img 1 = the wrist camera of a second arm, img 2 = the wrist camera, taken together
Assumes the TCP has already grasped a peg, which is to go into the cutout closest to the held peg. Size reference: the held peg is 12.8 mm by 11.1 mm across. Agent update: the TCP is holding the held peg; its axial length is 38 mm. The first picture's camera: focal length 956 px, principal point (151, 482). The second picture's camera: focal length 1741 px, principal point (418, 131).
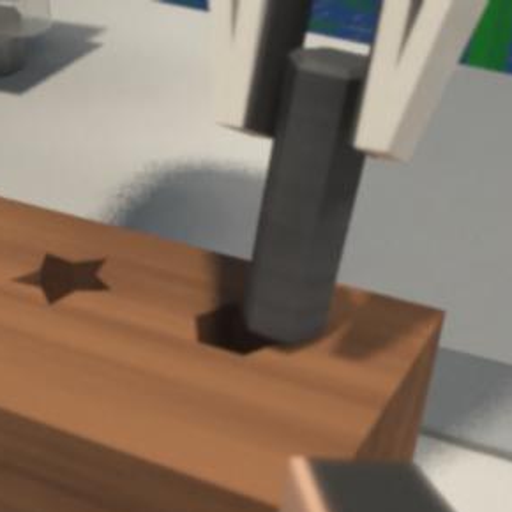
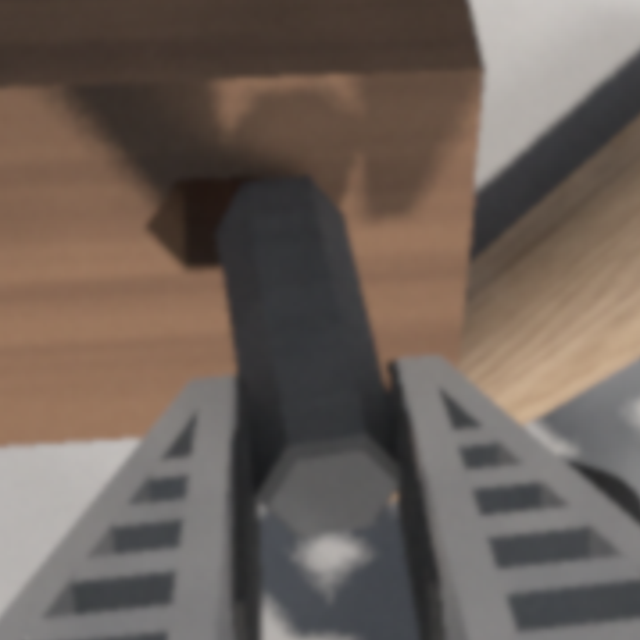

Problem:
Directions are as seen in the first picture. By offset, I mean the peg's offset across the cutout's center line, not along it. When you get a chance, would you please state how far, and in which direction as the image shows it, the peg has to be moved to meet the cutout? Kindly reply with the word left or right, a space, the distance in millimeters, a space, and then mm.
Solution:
left 6 mm
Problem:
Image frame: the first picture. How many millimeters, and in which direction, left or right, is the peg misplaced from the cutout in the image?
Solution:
6 mm, right
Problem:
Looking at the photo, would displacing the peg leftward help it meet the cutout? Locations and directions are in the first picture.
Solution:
Yes
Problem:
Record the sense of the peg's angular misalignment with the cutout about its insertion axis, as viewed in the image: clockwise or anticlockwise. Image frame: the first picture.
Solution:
anticlockwise
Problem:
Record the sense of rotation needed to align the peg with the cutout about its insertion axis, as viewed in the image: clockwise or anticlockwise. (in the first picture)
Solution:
clockwise
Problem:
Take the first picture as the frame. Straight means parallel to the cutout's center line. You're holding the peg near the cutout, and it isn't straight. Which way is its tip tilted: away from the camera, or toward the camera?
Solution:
toward
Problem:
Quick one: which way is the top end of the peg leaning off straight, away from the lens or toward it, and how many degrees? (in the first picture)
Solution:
Away from the lens, 5°
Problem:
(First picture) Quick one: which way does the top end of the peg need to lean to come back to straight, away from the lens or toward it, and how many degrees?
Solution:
Toward the lens, 5°
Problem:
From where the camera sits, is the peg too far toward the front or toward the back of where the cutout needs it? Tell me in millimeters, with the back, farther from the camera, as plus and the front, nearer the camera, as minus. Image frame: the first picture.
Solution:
-1 mm
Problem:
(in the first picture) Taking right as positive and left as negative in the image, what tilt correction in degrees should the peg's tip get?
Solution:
6°
